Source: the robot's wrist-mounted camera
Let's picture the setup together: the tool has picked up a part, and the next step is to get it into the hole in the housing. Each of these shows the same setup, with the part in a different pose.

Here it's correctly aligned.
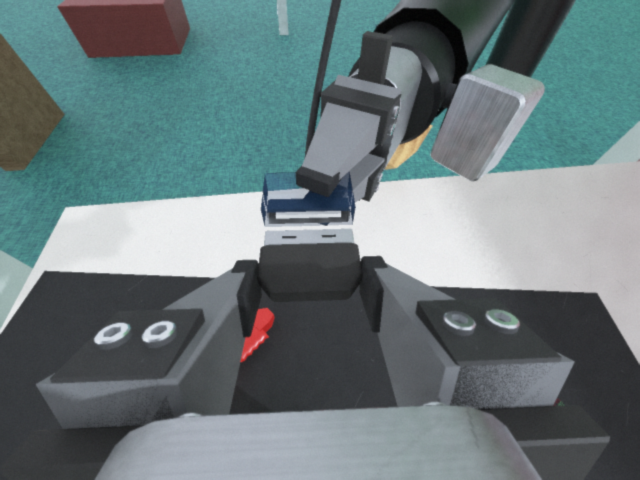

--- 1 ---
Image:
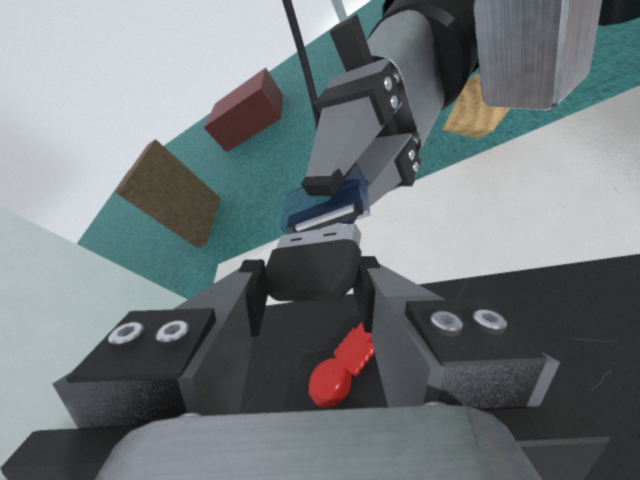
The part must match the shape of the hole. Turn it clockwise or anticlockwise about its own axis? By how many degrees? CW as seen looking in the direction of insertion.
Anticlockwise, 1.4°
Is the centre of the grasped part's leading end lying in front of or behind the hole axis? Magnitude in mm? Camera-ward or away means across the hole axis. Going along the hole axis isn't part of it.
In front, 2.5 mm
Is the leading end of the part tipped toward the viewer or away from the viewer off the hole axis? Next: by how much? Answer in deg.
Toward, 4.9°
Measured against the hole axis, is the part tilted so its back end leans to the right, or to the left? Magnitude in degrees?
Left, 9.6°
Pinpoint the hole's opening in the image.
[323, 221]
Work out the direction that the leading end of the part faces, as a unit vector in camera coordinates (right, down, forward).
[0.22, -0.80, 0.56]

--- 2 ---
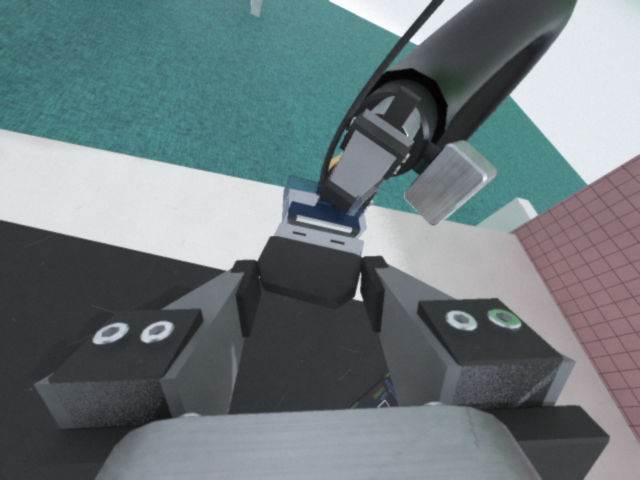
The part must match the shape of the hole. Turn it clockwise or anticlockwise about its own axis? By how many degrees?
Clockwise, 23.3°
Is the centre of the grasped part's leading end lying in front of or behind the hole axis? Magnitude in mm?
In front, 11.5 mm
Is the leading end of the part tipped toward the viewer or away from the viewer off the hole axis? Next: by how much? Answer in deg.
Away, 1.6°
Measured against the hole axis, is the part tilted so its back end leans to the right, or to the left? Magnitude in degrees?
Left, 18.7°
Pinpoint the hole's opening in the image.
[325, 226]
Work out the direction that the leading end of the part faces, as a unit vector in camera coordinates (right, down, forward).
[0.29, -0.77, 0.57]

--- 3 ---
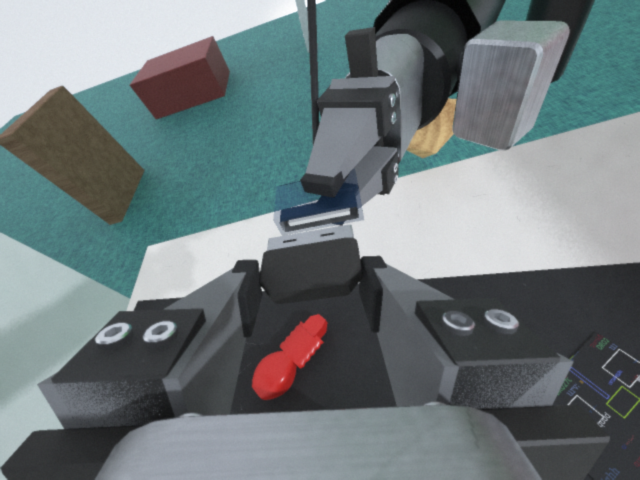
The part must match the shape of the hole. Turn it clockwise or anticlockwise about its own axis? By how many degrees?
Anticlockwise, 0.9°
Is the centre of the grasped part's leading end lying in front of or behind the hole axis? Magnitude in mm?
In front, 2.3 mm
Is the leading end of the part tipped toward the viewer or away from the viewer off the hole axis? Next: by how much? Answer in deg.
Away, 2.9°
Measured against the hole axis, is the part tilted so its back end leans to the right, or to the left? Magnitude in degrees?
Left, 1.3°
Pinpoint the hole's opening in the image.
[319, 220]
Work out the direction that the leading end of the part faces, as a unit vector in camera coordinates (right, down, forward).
[0.00, -0.75, 0.66]

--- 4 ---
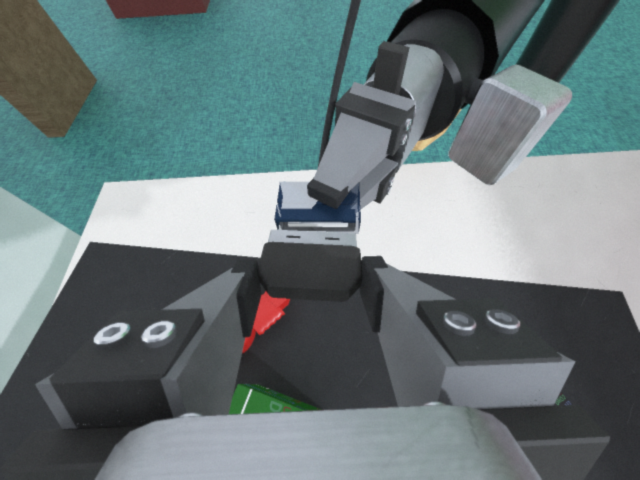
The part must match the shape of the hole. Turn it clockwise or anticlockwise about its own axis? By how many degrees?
Anticlockwise, 2.6°
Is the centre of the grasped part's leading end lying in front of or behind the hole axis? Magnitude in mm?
In front, 9.8 mm
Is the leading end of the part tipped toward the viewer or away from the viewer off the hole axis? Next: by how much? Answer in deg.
Away, 11.9°
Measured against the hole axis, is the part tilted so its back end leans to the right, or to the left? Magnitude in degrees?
Left, 1.1°
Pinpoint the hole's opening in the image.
[317, 226]
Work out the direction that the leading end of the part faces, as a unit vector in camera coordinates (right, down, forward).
[0.05, -0.74, 0.67]

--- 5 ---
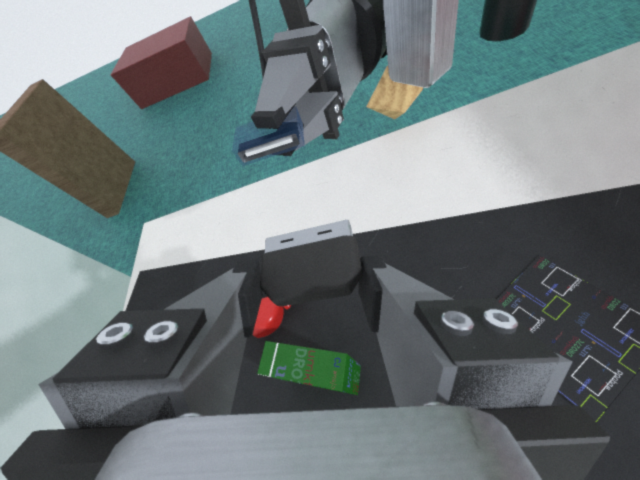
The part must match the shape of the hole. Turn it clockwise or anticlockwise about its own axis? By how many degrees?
0.0°
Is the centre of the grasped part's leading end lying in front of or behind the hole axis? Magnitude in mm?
In front, 7.5 mm
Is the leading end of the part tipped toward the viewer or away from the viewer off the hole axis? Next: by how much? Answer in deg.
Toward, 2.3°
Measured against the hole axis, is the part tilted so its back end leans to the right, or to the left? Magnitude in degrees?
Left, 1.0°
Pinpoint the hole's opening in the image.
[268, 148]
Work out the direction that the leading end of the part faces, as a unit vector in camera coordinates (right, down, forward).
[-0.06, -0.84, 0.54]
